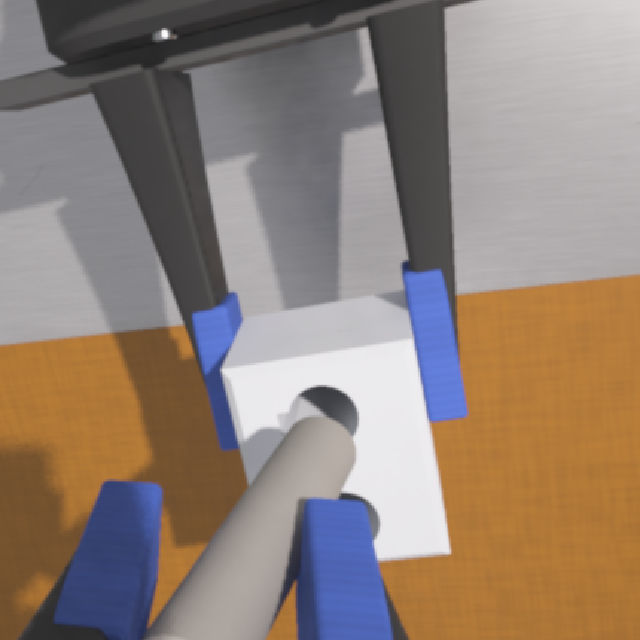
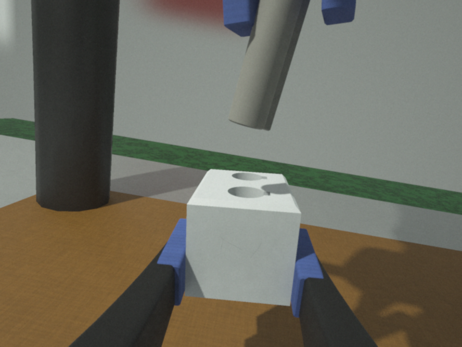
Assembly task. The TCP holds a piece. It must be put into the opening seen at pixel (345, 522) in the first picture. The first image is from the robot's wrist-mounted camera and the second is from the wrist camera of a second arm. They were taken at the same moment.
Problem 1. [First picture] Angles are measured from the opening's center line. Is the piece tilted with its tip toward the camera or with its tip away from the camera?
It's tilted 2° with its tip toward the camera.
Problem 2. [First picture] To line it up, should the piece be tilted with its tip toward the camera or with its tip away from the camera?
Tilt it 2° with its tip away from the camera.
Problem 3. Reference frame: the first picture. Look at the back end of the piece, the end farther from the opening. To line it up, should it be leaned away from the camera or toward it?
Toward it
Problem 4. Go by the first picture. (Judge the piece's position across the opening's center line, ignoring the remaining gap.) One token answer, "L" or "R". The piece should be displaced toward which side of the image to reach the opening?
R
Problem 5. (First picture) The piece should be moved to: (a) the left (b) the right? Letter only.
b
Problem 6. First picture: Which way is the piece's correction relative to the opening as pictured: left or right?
Right
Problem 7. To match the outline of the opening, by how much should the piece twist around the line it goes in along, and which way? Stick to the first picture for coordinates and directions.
Clockwise, 12°.
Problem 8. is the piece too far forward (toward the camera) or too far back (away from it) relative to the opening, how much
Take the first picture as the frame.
too far forward, 26.9 mm
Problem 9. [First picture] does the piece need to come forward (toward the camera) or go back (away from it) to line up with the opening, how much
back, 26.9 mm
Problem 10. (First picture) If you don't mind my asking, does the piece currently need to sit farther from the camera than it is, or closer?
farther
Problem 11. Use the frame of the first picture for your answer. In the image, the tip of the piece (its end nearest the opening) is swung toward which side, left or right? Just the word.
right
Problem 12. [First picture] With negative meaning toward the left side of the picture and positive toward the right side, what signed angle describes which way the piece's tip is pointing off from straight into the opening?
+12°
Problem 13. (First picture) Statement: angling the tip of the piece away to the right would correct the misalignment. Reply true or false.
false
